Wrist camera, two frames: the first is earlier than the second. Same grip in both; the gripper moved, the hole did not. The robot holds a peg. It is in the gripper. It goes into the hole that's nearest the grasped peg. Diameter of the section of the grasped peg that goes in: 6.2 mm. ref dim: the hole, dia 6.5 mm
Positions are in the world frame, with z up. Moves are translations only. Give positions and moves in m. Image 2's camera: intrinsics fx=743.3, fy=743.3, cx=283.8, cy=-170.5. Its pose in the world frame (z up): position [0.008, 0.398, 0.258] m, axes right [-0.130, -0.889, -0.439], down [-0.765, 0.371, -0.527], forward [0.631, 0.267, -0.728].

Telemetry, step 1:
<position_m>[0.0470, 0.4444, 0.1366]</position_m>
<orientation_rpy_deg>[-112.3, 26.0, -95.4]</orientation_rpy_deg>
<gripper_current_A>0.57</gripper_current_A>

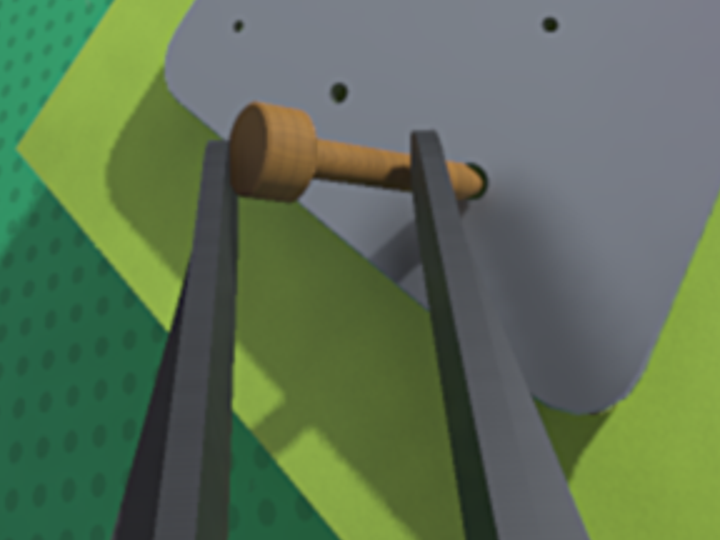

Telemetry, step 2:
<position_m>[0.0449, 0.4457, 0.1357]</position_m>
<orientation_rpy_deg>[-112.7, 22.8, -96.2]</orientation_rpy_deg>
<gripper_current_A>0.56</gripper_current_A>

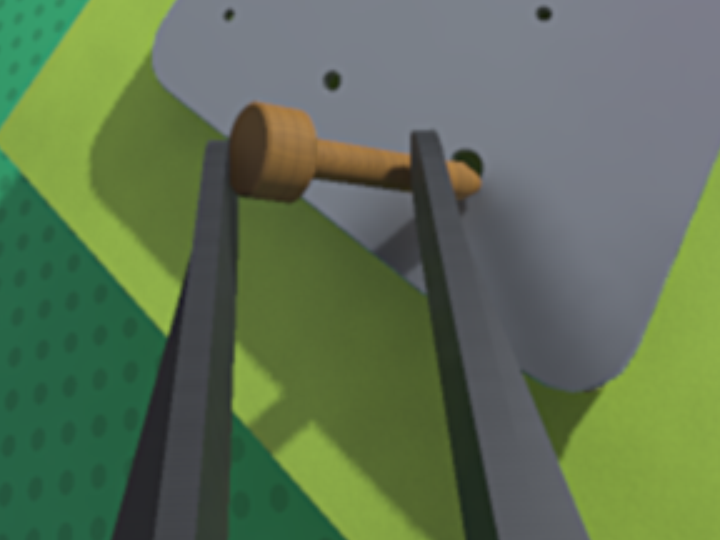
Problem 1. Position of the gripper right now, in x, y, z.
[0.0449, 0.4457, 0.1357]
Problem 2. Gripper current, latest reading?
0.56 A
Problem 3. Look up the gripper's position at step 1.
[0.0470, 0.4444, 0.1366]
